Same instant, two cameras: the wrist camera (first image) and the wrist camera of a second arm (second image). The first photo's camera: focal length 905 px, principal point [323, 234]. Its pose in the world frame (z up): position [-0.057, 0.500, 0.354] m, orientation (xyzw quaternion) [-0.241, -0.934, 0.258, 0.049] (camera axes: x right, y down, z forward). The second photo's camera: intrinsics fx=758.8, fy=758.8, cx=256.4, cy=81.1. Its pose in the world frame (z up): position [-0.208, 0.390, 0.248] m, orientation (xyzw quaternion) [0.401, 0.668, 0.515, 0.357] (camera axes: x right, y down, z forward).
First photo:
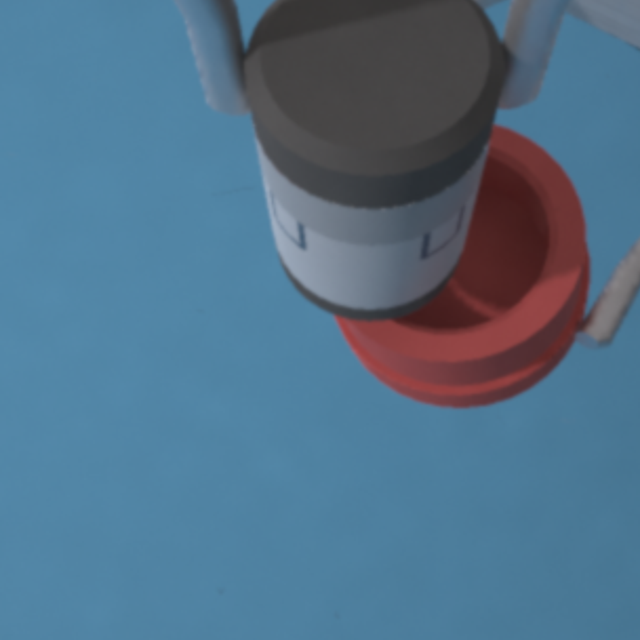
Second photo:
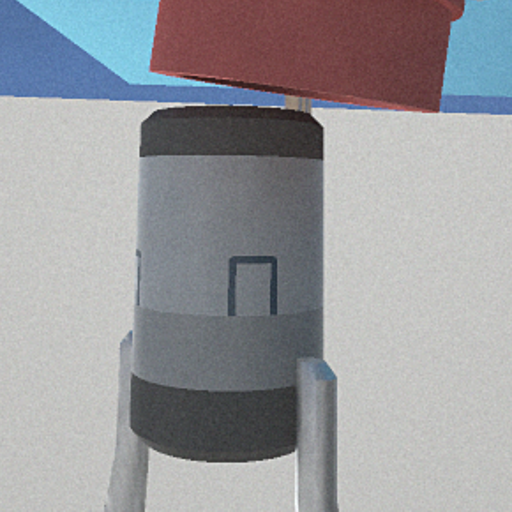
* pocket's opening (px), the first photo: [448, 233]
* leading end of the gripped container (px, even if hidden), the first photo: [369, 239]
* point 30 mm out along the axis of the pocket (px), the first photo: [429, 141]
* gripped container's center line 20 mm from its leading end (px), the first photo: [370, 178]
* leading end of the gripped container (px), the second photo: [232, 114]
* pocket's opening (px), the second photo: [292, 92]
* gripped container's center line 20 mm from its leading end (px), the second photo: [230, 239]
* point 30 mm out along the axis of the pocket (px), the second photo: [263, 289]
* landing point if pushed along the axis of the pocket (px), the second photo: [237, 86]
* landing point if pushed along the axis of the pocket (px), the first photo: [373, 250]
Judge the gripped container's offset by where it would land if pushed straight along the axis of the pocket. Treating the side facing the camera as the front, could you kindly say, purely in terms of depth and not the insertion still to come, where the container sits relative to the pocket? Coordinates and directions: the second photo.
Behind it
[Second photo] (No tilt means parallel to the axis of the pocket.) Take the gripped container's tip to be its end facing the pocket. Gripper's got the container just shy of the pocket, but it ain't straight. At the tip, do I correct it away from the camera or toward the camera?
Toward
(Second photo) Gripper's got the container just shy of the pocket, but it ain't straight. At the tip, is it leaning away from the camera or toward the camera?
Away
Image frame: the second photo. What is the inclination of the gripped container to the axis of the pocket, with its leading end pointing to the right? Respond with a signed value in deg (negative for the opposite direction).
-7.5
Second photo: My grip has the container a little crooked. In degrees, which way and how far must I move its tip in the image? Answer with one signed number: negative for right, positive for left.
-7.5°
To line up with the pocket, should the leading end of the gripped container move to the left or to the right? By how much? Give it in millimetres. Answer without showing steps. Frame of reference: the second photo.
9 mm right
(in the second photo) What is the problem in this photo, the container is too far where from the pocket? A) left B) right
A
